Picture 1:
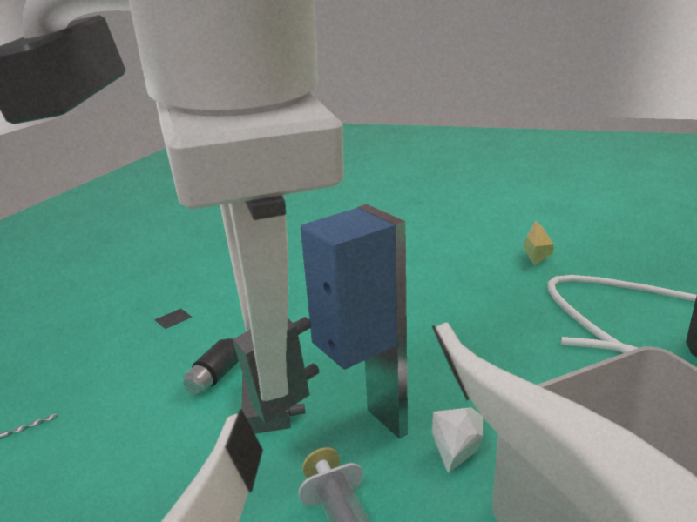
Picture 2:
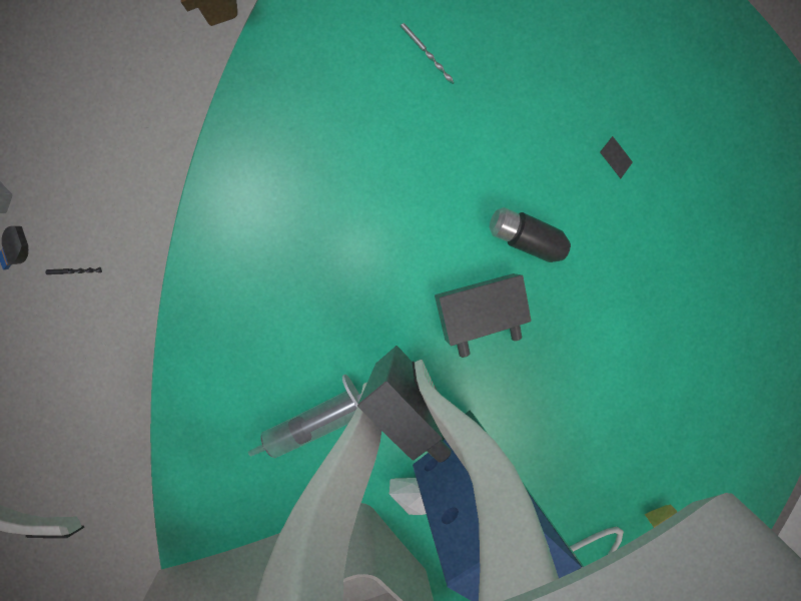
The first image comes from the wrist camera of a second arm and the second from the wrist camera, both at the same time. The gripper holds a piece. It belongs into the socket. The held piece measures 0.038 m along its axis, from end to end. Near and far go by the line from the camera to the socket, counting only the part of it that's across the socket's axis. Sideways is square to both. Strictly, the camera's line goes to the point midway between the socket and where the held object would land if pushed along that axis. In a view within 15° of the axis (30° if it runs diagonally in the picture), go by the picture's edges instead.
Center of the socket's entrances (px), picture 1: (329, 318)
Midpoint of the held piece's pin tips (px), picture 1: (312, 345)
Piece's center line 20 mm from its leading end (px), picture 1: (280, 364)
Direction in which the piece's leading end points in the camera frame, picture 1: [0.79, -0.42, 0.45]
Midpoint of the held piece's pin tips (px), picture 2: (443, 436)
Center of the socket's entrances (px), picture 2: (439, 487)
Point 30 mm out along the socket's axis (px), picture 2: (386, 438)
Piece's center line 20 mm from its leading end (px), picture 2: (410, 402)
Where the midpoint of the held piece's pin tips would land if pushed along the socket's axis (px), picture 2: (450, 443)
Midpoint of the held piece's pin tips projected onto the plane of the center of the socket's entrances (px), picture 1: (320, 341)

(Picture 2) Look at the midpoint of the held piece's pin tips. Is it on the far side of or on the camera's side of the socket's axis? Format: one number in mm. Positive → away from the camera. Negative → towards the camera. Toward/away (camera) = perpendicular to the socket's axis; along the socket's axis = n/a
17.2

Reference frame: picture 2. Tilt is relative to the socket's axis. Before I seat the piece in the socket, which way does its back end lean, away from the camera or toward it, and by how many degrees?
Away from the camera, by 8 degrees.

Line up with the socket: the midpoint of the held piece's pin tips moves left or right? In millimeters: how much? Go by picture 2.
15.4 mm left

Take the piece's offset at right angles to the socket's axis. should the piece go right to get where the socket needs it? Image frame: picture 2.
no

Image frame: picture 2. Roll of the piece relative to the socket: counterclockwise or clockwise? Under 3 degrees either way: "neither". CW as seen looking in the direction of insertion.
Clockwise

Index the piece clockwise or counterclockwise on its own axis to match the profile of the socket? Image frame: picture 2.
Counterclockwise
